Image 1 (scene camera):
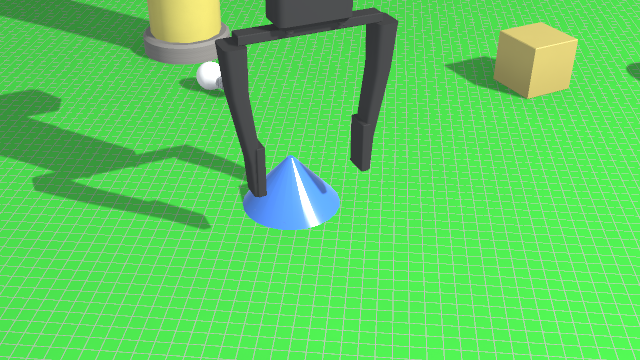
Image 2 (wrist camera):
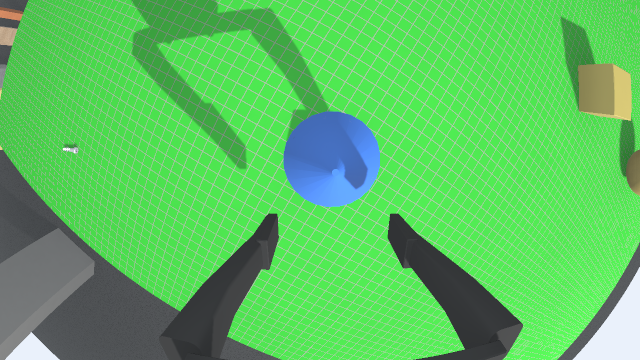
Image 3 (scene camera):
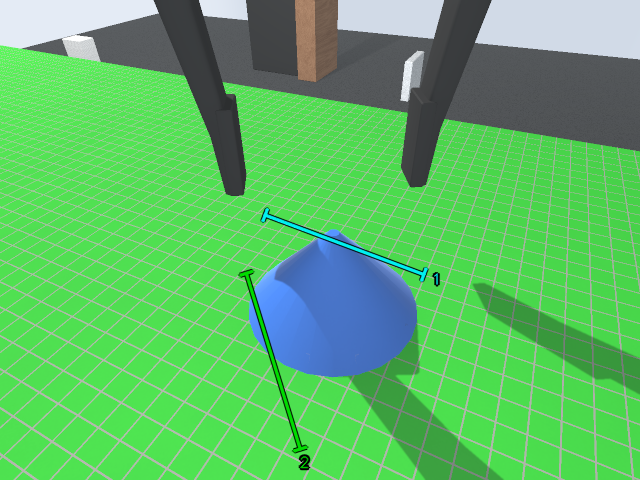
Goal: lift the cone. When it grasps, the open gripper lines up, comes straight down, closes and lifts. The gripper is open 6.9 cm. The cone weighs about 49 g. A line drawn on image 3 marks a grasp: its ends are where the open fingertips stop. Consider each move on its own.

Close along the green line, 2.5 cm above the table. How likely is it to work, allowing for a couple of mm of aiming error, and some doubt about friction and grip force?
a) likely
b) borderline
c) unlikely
c

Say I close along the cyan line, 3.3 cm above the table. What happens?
It slips out of the fingers as they lift.

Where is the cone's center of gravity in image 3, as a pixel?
(332, 286)
